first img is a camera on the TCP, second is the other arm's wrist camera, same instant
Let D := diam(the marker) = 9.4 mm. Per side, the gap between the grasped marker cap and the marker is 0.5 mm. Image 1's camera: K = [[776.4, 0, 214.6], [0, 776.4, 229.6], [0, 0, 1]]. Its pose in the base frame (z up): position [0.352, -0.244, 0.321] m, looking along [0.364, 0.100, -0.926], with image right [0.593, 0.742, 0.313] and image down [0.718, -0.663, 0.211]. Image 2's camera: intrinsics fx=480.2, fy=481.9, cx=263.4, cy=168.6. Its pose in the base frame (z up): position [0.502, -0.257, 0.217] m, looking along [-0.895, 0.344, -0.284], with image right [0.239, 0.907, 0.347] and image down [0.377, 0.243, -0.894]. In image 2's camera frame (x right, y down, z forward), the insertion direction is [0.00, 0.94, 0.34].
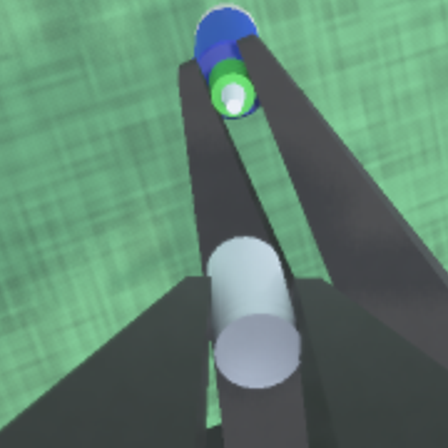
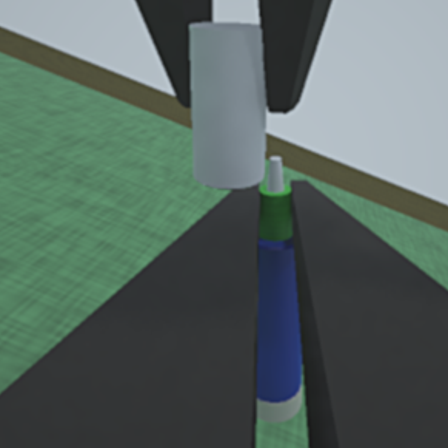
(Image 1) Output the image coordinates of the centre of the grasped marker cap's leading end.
(243, 269)
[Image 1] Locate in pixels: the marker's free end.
(234, 106)
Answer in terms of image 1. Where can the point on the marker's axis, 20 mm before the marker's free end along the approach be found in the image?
(237, 137)
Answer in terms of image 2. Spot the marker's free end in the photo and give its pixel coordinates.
(275, 158)
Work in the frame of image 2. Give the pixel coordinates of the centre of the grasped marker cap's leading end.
(229, 175)
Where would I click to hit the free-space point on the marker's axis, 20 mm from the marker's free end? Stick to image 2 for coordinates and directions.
(275, 80)
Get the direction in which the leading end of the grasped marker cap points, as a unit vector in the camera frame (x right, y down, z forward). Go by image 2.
[-0.03, 0.93, 0.37]
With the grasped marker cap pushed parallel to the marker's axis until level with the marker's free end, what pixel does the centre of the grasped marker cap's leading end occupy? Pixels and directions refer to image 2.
(229, 203)
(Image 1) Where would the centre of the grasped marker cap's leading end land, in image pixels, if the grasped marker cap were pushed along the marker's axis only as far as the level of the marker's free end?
(242, 255)
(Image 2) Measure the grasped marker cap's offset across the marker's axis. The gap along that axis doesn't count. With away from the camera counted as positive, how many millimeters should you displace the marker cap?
28.6 mm
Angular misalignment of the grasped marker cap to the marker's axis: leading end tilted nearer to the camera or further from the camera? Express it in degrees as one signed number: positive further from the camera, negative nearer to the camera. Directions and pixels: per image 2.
2.1
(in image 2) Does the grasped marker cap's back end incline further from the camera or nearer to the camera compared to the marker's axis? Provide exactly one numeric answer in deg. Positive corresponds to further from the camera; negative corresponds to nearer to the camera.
-2.1
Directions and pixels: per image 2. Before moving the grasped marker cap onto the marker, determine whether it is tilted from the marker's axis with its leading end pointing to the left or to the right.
left
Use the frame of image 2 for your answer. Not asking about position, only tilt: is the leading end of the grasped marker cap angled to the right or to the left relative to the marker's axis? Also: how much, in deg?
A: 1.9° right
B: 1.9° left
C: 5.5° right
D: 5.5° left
B
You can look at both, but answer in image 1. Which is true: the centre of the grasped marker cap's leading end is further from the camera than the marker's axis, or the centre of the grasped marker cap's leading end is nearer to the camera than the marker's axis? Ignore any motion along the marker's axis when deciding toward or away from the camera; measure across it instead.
further
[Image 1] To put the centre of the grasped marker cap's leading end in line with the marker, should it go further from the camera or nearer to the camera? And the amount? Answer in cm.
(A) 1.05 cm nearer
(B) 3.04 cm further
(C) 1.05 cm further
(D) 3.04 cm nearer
D
